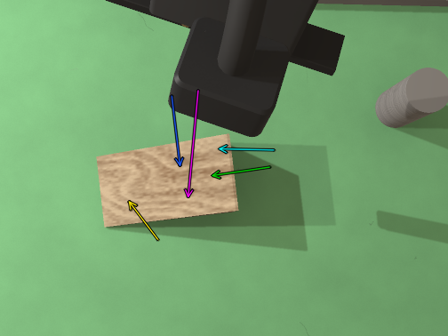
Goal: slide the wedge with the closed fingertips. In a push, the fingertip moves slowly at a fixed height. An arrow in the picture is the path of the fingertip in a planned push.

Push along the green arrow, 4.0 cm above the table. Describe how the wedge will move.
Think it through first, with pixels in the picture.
The push goes from (269, 167) to (212, 175).
In the picture, it goes mostly left.
The center of mass is at (183, 180).
The push's line passes through the center of mass.
Pushing left, through the center of mass, slides it with almost no turn.
Answer: It slides along with almost no turn.
